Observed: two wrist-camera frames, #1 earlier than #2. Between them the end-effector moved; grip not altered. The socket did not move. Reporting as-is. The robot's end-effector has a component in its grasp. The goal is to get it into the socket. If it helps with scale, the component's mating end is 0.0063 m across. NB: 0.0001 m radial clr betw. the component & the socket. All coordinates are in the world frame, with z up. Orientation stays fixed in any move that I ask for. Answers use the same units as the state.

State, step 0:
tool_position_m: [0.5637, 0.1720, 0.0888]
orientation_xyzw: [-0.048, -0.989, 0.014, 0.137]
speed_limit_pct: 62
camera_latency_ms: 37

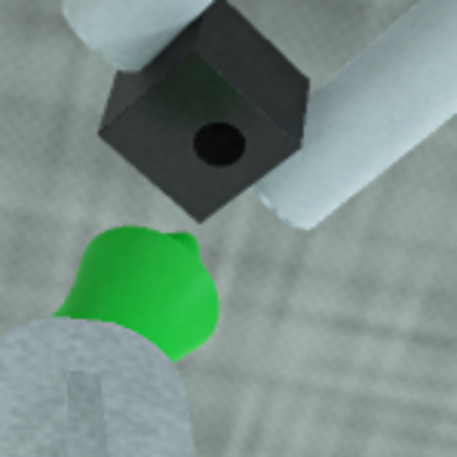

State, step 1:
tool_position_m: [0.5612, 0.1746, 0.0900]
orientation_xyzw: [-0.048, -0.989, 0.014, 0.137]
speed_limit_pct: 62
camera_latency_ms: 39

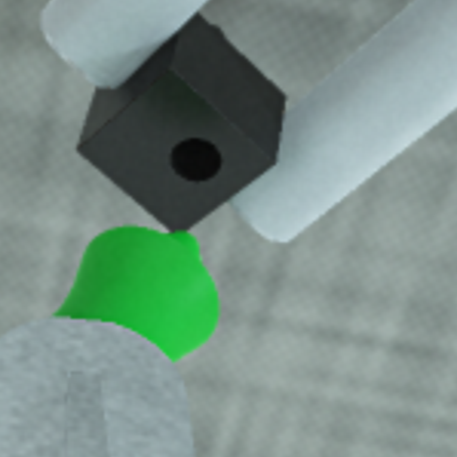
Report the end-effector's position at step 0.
[0.5637, 0.1720, 0.0888]
